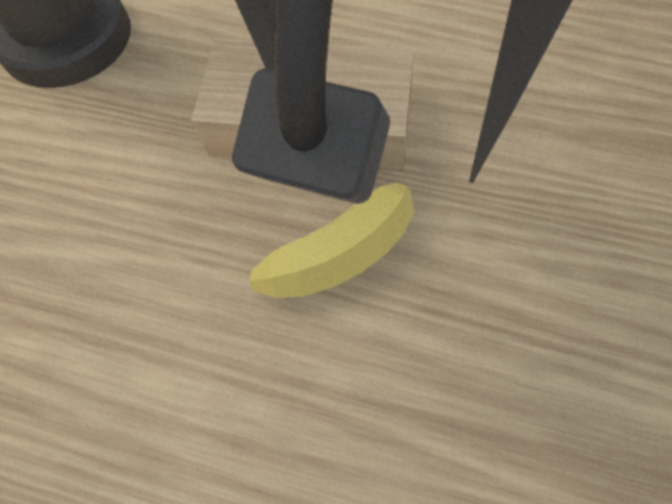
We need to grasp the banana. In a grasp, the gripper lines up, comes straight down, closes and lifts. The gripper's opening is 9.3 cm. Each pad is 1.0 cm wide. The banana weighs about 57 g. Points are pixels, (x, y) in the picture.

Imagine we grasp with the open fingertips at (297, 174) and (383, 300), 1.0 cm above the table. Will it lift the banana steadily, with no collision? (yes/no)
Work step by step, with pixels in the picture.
Way in: clear.
The fingers overlap it by 2.0 cm from their tips.
Width at the pads: 3.4 cm
Once gripped, the pads press on it head-on.
Weight: about 57 g
Center of mass: (341, 243), 0.3 cm horizontally from the middle of where it's gripped
The pads can hold that.
Answer: yes
